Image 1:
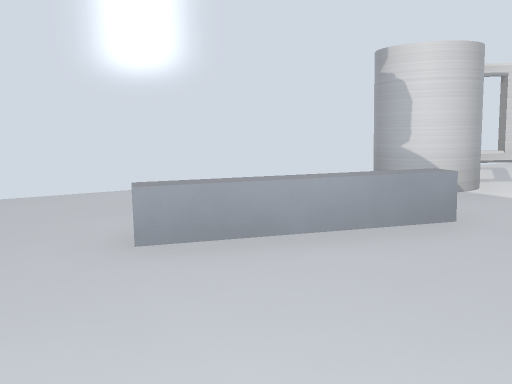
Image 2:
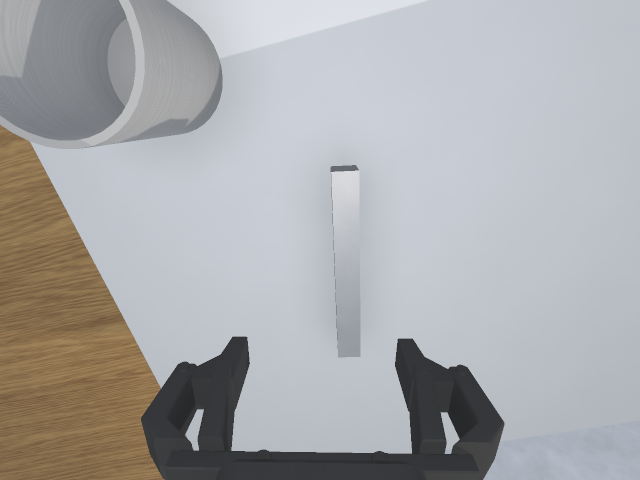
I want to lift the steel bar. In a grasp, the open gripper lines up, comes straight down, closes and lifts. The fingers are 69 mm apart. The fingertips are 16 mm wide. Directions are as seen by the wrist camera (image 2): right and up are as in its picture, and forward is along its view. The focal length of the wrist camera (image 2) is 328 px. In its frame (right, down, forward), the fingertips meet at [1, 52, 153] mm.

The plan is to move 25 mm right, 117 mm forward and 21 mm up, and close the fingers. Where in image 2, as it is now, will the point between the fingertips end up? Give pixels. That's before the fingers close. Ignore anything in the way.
[351, 277]

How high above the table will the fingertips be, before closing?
6 mm

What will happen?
It's held firmly, and lifts cleanly.

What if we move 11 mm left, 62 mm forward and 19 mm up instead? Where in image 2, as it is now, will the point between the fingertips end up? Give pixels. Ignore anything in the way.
[304, 290]

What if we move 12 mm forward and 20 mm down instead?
[322, 382]

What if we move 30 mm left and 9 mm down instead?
[259, 369]

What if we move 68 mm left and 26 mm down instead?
[176, 407]

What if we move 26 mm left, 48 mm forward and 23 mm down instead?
[279, 361]

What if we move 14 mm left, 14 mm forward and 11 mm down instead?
[294, 364]

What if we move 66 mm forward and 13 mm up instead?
[321, 298]

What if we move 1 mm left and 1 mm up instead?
[320, 349]
